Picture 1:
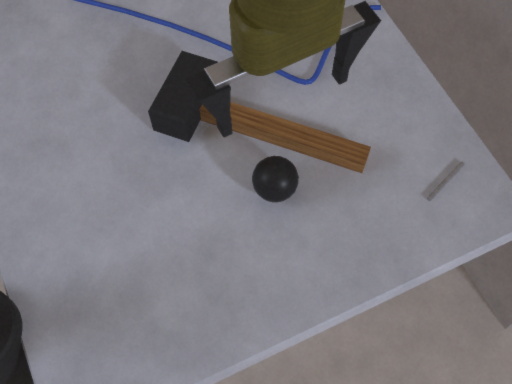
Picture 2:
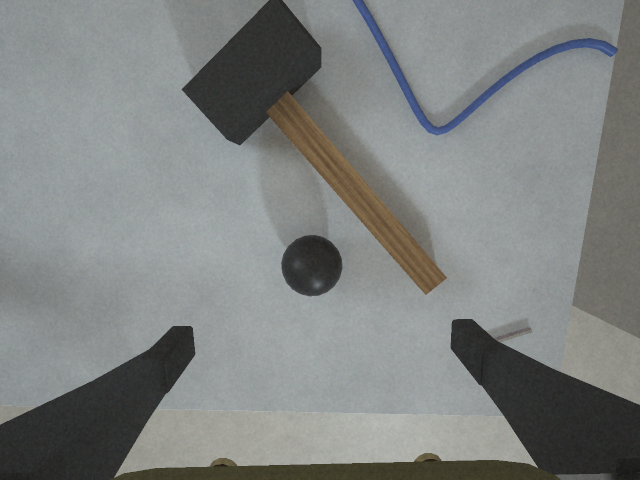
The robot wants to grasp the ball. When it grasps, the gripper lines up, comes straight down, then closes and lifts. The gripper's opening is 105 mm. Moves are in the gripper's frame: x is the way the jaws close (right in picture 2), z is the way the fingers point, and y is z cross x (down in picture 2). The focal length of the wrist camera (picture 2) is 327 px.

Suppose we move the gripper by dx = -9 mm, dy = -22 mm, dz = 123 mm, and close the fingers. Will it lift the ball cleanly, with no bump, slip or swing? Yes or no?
No

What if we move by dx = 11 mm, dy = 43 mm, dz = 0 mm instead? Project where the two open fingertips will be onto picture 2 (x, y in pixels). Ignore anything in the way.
(228, 432) and (470, 427)

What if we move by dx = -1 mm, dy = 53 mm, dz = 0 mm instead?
(204, 452) and (443, 446)

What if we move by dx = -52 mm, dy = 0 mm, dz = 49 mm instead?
(134, 300) and (322, 295)

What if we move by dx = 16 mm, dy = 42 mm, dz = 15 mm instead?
(248, 406) and (468, 400)

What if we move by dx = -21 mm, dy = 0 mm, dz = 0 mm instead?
(144, 341) and (400, 335)

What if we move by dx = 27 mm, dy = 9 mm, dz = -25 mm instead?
(248, 398) and (558, 391)

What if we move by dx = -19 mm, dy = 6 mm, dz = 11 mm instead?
(163, 342) and (398, 336)
